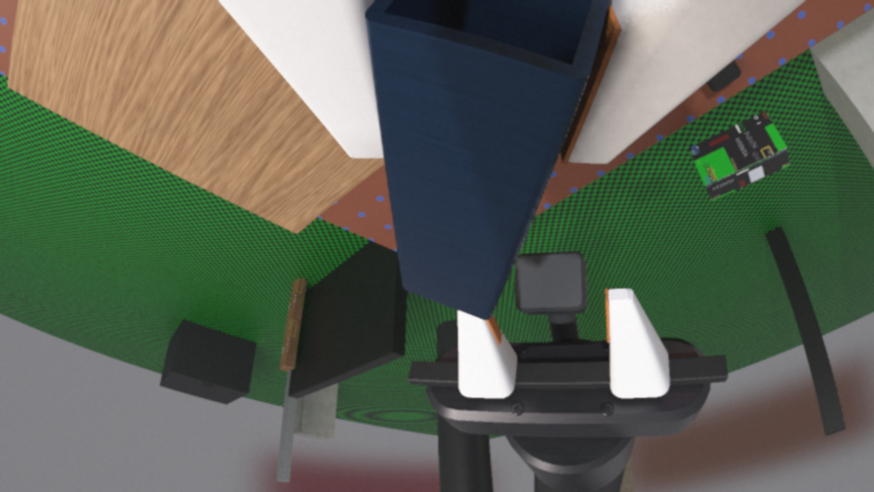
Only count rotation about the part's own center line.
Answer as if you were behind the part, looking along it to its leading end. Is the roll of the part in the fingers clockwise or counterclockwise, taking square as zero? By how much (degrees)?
Clockwise, 22.0 degrees
